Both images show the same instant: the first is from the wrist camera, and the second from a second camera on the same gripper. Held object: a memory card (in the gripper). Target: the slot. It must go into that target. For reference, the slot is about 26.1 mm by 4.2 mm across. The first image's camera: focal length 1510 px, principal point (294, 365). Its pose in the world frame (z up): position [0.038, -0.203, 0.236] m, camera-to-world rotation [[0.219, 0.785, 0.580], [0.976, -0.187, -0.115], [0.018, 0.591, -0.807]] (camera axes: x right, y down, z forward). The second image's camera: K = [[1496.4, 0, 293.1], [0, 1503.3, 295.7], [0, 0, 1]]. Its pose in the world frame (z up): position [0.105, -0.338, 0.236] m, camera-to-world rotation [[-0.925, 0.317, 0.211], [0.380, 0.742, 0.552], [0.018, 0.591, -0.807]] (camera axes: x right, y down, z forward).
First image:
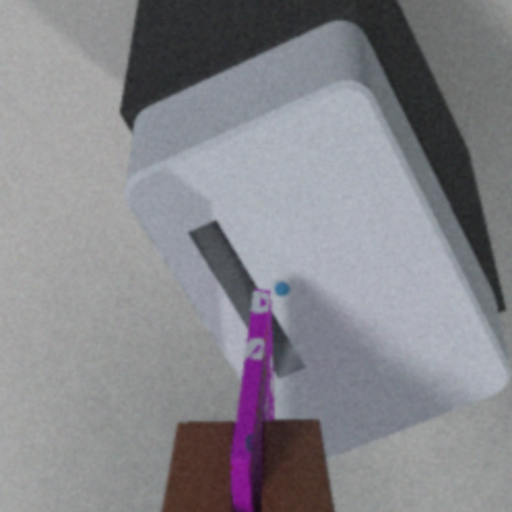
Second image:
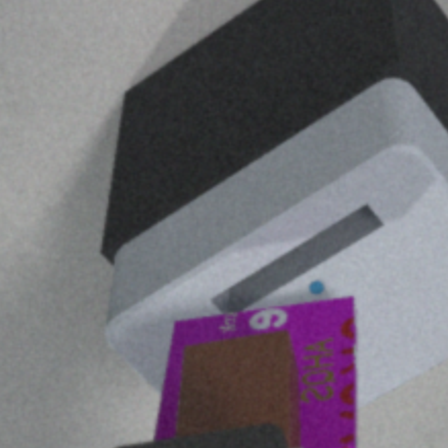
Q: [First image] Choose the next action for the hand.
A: Swing the memory card's rear end 4° right and 2° closer to the camera, pivoting on its leading end. Twist it 25° counterclockwise, as seen from its rear end. Move the memory card 2.2 mm left and 4.5 mm closer to the camera. Then guide it straight in.
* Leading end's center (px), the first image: (265, 364)
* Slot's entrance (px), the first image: (248, 302)
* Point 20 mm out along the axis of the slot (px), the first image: (247, 394)
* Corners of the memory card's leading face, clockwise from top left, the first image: (253, 288), (270, 288), (275, 434), (259, 434)
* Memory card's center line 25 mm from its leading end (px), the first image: (249, 497)
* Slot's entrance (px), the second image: (295, 263)
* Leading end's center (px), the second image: (265, 314)
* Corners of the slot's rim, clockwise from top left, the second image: (209, 299), (366, 203), (384, 225), (228, 319)
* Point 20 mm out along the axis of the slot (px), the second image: (298, 355)
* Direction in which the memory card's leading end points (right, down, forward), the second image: [0.03, -0.53, 0.84]
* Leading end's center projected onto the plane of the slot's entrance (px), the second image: (265, 280)
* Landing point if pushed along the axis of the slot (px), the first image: (264, 330)
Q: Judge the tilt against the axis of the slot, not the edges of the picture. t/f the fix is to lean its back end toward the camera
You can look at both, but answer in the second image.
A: false
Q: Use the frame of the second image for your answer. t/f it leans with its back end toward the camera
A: true
